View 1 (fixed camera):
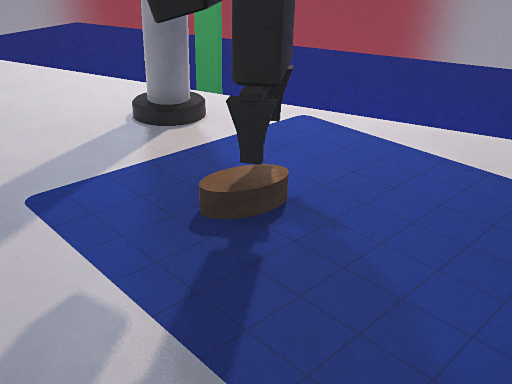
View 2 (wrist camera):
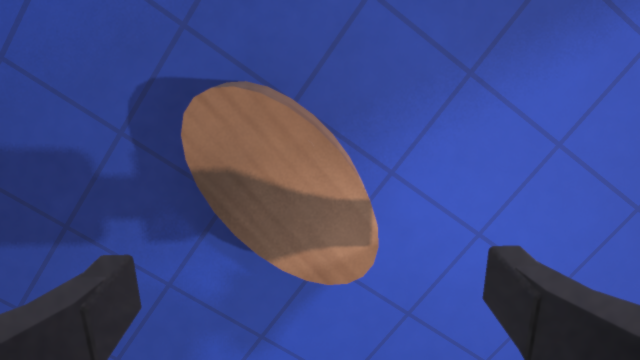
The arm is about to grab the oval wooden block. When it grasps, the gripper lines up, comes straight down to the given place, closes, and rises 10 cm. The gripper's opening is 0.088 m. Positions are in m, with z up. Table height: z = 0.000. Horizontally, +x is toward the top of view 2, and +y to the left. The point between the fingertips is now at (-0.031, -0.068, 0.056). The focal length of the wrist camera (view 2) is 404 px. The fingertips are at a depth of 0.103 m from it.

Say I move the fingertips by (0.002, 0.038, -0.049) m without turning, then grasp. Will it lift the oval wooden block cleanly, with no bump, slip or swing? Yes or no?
No

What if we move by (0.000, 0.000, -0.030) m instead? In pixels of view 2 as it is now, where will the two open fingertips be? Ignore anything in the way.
(176, 231) and (446, 225)

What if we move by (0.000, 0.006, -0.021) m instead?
(145, 245) and (436, 238)

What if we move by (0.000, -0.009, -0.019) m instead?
(193, 247) and (487, 241)
